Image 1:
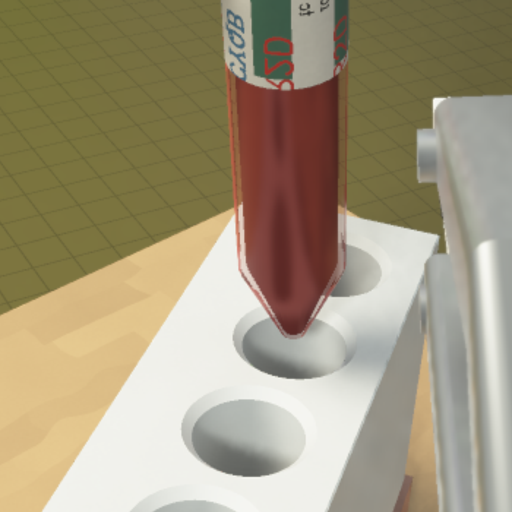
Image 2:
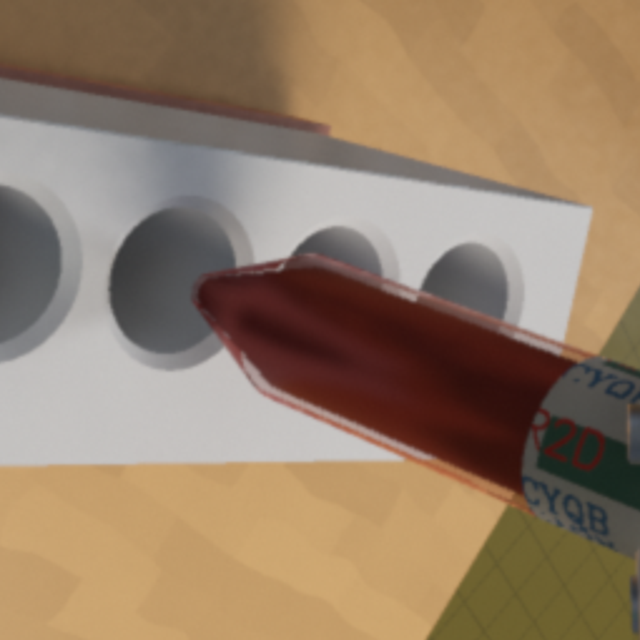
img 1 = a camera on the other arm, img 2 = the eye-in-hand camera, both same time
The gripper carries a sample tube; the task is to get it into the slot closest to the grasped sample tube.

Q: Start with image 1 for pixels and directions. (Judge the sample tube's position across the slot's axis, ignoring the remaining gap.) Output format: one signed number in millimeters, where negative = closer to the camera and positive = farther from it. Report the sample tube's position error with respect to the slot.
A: -1.4

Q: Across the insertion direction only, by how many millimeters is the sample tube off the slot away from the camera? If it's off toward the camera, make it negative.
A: -1.4 mm

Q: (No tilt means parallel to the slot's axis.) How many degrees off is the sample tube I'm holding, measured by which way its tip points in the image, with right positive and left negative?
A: 4°

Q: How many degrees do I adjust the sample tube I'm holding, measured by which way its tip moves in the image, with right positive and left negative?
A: -4°

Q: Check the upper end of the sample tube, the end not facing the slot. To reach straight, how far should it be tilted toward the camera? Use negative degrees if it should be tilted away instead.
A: -7°

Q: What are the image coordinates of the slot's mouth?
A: [295, 339]

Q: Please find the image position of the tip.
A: [293, 330]

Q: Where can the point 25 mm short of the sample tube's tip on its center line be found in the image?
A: [291, 230]

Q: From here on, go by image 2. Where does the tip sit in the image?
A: [205, 290]

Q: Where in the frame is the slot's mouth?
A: [182, 284]

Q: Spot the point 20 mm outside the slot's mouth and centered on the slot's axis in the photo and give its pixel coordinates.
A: [272, 320]

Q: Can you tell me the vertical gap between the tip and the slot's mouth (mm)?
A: 3.2

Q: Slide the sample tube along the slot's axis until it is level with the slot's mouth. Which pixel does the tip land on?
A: [191, 285]

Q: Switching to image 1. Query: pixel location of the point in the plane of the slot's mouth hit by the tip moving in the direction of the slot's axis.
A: [292, 343]
